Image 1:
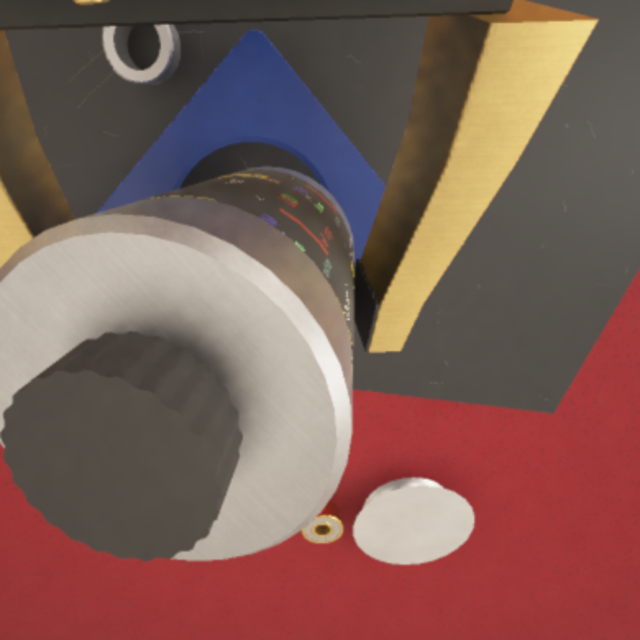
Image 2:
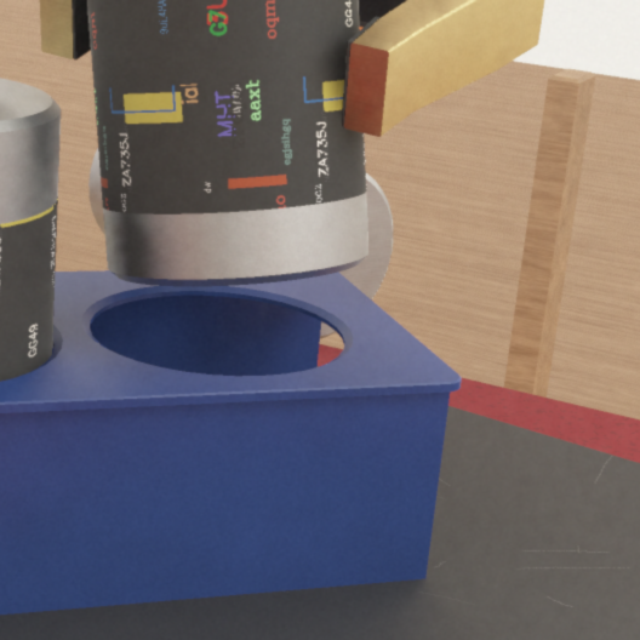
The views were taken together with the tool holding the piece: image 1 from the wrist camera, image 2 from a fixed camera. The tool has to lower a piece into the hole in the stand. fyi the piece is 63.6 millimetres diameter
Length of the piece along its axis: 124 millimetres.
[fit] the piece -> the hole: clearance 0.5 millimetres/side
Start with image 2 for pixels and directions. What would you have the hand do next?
Swing the piece's back end 8° to the right and 9° nearer to the camera, pivoting on its leading end. Shift the piece 4.0 mm to the left and 8.3 mm further from the camera. Then push it straight in.

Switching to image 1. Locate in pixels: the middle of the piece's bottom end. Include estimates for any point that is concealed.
(268, 256)

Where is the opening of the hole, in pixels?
(250, 228)

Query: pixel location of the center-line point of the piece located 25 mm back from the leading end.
(255, 274)

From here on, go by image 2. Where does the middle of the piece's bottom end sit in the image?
(238, 266)

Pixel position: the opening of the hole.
(217, 326)

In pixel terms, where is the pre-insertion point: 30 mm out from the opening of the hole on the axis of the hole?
(226, 211)

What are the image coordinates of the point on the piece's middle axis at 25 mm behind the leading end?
(232, 163)

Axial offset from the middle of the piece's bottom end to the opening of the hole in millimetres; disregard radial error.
18.7 mm

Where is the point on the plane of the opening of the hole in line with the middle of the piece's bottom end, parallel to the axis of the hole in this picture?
(232, 338)

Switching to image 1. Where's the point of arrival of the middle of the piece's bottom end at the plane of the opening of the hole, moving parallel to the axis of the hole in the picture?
(267, 241)
